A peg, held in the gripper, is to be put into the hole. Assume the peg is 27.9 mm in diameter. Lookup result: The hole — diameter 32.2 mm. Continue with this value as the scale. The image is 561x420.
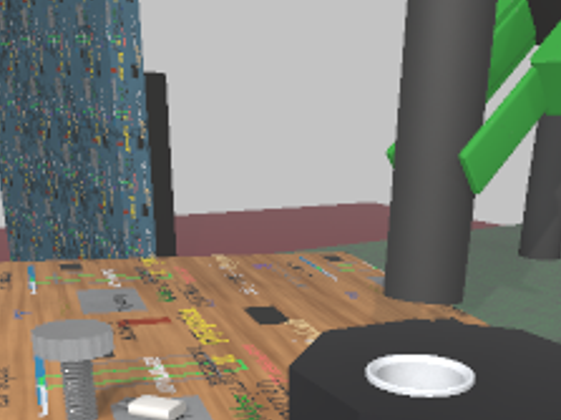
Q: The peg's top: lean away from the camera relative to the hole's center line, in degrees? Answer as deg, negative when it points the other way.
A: 6
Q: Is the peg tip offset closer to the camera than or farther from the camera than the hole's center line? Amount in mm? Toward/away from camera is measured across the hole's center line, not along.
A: Can't tell exactly from this view: somewhere between 3 mm closer and 9 mm farther. I'd look again from closer, or from another side.
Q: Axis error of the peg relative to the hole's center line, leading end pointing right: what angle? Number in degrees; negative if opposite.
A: -1
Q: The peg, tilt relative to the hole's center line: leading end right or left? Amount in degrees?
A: left, 1°
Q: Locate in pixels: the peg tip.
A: (422, 297)
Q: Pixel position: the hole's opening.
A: (420, 371)
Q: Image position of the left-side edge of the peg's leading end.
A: (383, 293)
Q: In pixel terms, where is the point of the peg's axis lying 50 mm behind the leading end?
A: (438, 144)
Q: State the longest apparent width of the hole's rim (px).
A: 89 px
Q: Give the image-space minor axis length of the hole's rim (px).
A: 29 px
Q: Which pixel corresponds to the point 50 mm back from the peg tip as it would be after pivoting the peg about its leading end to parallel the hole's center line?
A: (434, 143)
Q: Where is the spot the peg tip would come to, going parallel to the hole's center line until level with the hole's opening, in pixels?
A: (417, 369)
